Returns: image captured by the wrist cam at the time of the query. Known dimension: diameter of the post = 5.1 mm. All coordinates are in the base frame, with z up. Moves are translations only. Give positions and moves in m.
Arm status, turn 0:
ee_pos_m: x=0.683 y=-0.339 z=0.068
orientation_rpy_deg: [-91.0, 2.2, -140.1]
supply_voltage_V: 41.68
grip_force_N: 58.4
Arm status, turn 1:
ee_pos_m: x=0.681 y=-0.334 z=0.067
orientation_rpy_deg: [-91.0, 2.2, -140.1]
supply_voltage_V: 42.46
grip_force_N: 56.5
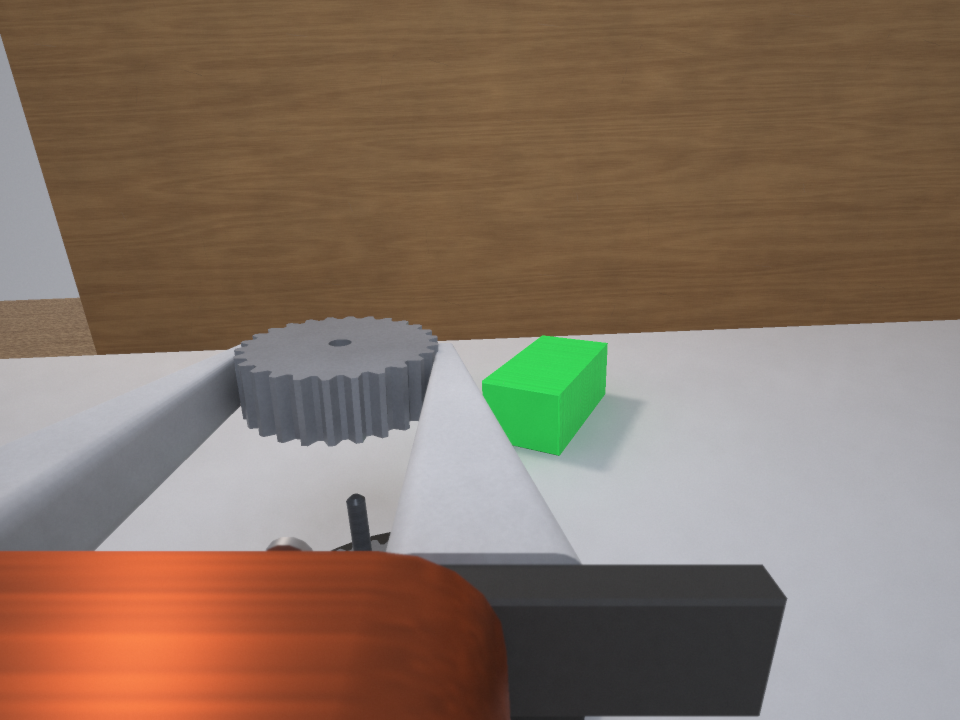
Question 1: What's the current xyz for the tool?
x=0.681 y=-0.334 z=0.067
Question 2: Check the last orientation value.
[-91.0, 2.2, -140.1]
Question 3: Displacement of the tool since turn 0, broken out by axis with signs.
x=-0.002 y=0.005 z=-0.001
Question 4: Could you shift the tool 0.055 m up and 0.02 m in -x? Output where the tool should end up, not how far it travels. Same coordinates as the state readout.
x=0.661 y=-0.334 z=0.122
